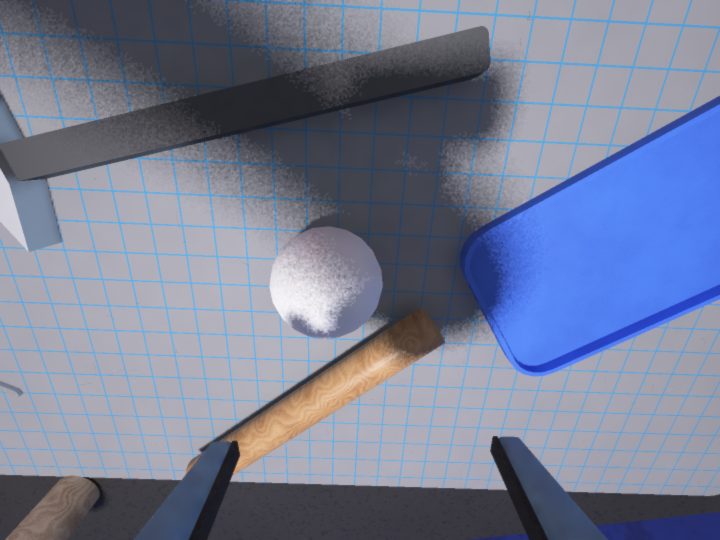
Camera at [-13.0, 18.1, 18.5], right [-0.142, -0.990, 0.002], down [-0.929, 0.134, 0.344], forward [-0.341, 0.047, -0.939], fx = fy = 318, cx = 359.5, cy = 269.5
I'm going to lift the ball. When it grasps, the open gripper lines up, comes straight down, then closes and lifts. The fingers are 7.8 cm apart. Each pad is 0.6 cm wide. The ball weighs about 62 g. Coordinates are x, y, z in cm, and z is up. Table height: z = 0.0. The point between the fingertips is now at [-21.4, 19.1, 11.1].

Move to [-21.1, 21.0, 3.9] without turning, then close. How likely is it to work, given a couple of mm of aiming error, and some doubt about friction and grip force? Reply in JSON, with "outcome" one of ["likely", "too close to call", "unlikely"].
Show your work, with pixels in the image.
Open fingertips: [252, 327] and [401, 324]
Their height above the table: 3.9 cm
Way in: clear.
The fingers overlap it by 1.3 cm from their tips.
They meet a corner or a slope.
That's too steep for friction to hold.
Answer: {"outcome": "unlikely"}

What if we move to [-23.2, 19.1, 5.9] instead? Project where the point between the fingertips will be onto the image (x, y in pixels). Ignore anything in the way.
[368, 379]

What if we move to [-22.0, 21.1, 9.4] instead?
[313, 423]

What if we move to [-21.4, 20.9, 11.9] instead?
[304, 473]

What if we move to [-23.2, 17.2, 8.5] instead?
[415, 416]

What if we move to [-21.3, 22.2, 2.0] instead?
[309, 314]

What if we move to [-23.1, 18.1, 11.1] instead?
[401, 479]

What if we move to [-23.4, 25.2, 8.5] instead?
[225, 442]

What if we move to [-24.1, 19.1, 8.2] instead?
[372, 431]
